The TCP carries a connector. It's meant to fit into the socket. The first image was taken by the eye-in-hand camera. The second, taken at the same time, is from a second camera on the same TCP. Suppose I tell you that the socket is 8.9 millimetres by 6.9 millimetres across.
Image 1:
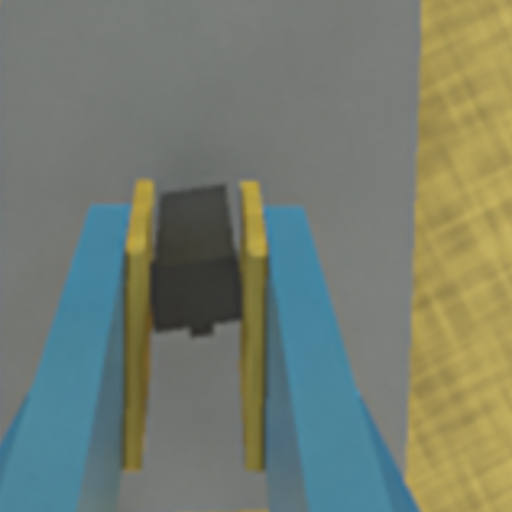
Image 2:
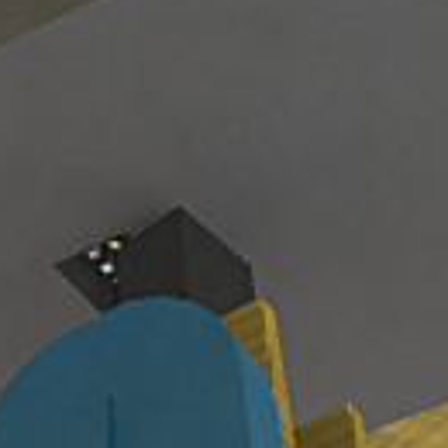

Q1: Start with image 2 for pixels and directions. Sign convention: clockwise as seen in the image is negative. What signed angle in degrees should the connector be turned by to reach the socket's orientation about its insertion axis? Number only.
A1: -9

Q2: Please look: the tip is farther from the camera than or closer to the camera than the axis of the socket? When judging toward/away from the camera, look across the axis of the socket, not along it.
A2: Closer

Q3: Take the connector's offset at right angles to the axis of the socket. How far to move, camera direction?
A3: 3 mm away from the camera.
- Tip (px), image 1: [196, 212]
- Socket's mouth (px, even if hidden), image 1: [198, 256]
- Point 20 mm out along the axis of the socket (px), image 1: [214, 337]
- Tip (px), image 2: [183, 255]
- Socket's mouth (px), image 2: [119, 279]
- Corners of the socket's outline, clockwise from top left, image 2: [52, 265], [126, 231], [186, 294], [114, 326]
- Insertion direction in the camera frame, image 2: [0.01, -0.61, 0.79]
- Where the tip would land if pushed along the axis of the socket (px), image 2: [183, 248]
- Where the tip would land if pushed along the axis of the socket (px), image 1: [196, 210]
